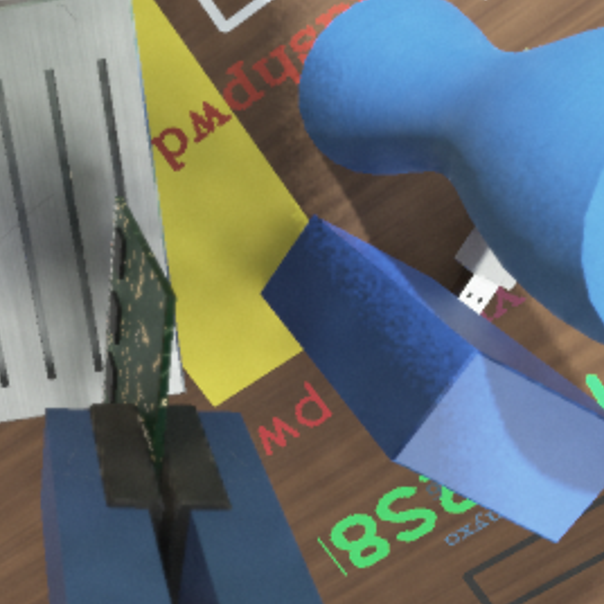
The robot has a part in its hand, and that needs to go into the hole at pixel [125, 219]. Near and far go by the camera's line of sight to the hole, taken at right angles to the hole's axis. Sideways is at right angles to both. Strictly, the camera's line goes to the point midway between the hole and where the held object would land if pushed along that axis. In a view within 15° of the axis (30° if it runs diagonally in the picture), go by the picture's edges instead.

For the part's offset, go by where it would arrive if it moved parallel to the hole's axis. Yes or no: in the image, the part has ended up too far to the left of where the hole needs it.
Yes
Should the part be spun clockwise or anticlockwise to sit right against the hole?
anticlockwise
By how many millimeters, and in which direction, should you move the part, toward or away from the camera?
24 mm toward the camera
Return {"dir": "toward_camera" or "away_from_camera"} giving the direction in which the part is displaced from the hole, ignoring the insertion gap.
{"dir": "away_from_camera"}
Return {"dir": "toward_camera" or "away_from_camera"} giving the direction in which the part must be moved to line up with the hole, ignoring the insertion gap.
{"dir": "toward_camera"}
